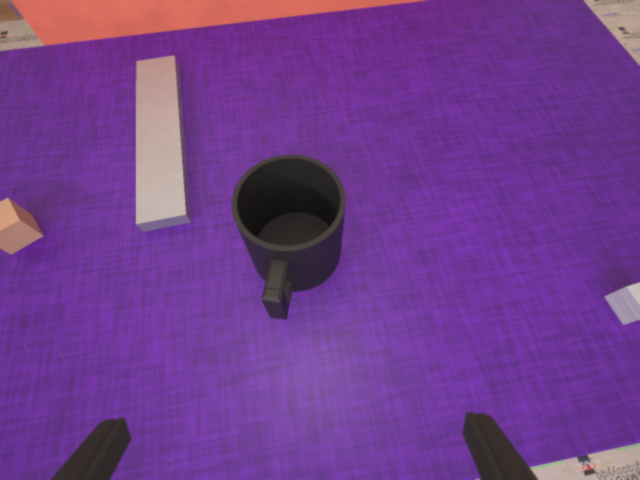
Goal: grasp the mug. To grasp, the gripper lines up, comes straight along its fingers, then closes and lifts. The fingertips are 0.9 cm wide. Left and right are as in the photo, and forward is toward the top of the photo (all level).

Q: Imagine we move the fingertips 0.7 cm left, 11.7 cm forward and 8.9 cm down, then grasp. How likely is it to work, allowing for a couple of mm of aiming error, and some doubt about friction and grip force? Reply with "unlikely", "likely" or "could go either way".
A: could go either way

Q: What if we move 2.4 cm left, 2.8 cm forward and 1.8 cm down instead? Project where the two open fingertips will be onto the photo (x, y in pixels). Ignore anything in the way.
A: [107, 345] and [373, 341]

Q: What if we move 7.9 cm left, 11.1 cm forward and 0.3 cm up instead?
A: [9, 146] and [243, 143]

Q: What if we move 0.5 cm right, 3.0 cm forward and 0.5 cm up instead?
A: [159, 328] and [468, 323]

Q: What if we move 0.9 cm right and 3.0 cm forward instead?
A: [174, 331] and [473, 326]
